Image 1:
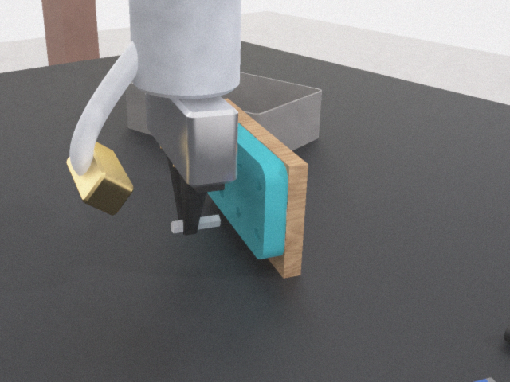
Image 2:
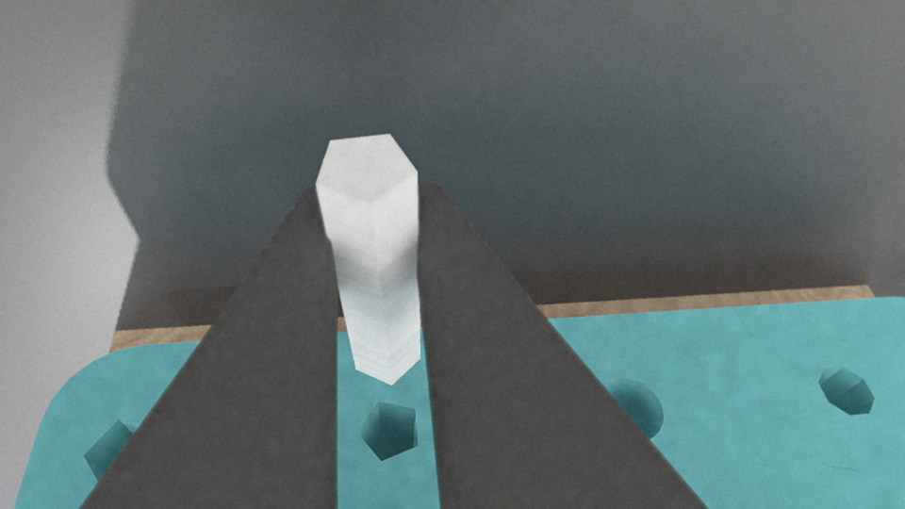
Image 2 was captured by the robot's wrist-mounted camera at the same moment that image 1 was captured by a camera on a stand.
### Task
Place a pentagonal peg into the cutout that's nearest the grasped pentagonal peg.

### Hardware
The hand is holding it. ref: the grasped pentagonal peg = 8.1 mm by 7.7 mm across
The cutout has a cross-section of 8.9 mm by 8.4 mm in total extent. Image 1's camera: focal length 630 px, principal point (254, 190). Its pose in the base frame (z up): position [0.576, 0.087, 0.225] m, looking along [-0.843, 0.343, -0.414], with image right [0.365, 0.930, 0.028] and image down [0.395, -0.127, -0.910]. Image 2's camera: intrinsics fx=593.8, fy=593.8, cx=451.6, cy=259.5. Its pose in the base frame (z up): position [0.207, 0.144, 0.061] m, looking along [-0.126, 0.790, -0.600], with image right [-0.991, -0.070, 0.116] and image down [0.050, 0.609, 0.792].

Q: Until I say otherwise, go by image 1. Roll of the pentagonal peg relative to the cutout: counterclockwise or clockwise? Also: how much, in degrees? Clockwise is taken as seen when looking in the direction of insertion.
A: counterclockwise, 23°
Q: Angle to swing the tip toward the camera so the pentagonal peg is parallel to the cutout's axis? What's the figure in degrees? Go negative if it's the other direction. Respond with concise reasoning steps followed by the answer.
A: If it were straight, the pentagonal peg would be seen about 74° from end-on
It's seen about 71° from end-on
Its tail end leans 74 - 71 = 3° toward the camera, so its tip points away from the camera
Answer: 3
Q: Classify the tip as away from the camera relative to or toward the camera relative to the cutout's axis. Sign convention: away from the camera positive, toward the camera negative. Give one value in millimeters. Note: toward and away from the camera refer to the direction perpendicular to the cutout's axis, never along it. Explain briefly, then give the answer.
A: Image 1: tip at (218, 220), cutout at (238, 212)
Image 2: tip at (387, 354), cutout at (390, 429)
Let g be the gap along the axis, d the offset away from image 1's camera, and s the offset downward in image 1
s ≈ 3.7 mm
In image 1 it looks 14.2 mm out along the axis: 0.95 g + 0.31 d = 14.2
In image 2 it looks -0.1 mm across the axis (right is positive): 0.87 d - 0.49 s = -0.1
Solving: g = 14.3 mm, d = 2.0 mm
Answer: 2.0
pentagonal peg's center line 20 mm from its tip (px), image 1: (191, 224)
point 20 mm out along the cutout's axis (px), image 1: (210, 216)
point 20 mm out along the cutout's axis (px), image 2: (387, 362)
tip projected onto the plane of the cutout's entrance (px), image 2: (388, 401)
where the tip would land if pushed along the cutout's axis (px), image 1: (237, 217)
